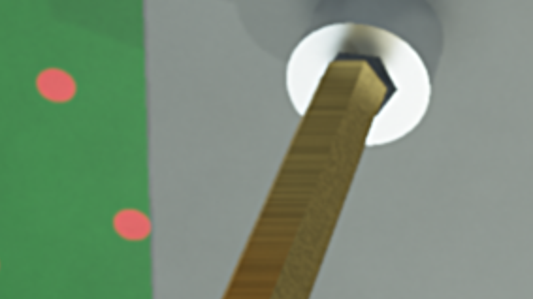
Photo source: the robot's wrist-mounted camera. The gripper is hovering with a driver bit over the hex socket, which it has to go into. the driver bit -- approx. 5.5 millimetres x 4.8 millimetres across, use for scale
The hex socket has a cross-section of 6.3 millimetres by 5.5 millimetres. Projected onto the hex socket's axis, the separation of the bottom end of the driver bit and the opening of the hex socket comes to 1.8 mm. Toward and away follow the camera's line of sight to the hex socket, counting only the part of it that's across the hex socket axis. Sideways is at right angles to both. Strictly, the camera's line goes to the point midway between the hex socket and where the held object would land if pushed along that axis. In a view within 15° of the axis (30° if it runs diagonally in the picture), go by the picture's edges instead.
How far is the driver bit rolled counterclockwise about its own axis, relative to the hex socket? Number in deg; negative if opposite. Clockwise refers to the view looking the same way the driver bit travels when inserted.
7
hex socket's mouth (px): (358, 84)
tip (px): (351, 86)
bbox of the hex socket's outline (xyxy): [319, 52, 397, 116]
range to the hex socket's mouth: 13.8 cm
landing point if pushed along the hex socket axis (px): (355, 74)
